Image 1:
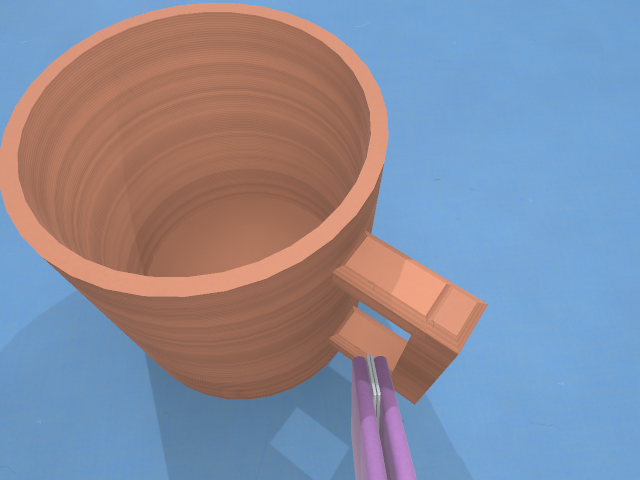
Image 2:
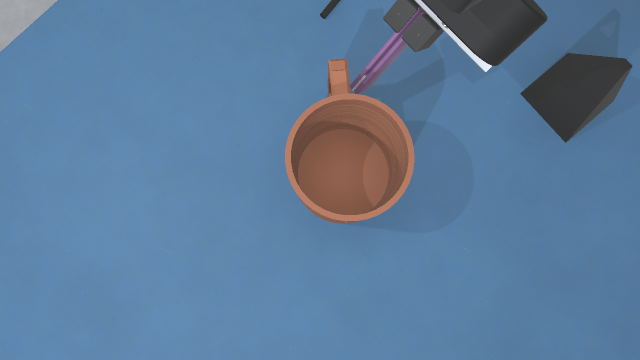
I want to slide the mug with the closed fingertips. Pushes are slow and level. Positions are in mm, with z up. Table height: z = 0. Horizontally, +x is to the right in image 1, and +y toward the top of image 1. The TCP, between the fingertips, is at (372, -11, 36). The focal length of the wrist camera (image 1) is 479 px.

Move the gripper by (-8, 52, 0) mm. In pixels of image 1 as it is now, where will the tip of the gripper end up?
(329, 210)

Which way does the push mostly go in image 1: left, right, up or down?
up

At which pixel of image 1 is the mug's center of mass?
(250, 247)

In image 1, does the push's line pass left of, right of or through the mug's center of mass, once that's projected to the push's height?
Right of it

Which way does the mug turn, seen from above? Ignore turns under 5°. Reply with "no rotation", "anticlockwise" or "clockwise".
anticlockwise

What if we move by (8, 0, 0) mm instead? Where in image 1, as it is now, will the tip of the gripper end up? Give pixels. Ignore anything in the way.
(400, 396)

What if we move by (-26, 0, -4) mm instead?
(258, 400)
